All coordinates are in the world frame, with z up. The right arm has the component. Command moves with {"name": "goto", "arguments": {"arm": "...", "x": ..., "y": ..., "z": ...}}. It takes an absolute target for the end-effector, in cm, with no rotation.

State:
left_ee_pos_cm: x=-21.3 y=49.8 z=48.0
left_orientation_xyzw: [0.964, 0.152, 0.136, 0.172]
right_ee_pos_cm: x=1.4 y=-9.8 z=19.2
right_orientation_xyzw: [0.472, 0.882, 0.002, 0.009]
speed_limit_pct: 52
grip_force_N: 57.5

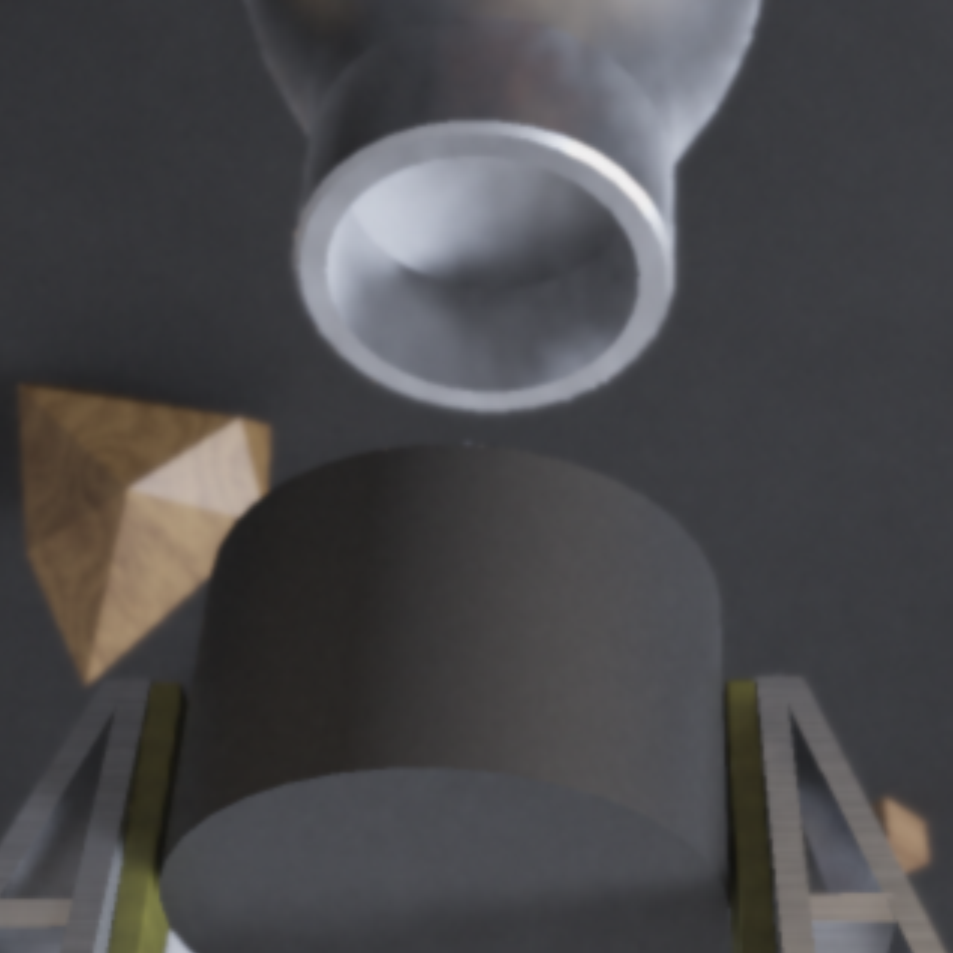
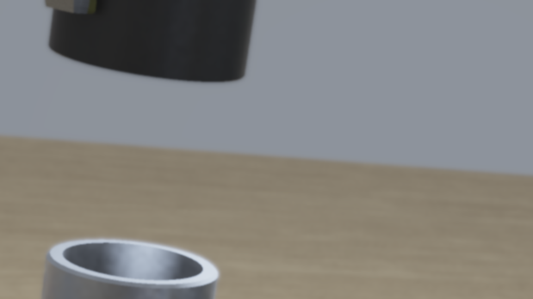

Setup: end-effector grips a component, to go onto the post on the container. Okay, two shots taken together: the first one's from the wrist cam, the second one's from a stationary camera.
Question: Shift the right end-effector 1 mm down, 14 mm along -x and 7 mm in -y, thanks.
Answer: {"name": "goto", "arguments": {"arm": "right", "x": 0.0, "y": -10.5, "z": 19.1}}
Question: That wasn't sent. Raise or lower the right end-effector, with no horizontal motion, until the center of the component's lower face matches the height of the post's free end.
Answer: {"name": "goto", "arguments": {"arm": "right", "x": 1.4, "y": -9.8, "z": 15.3}}
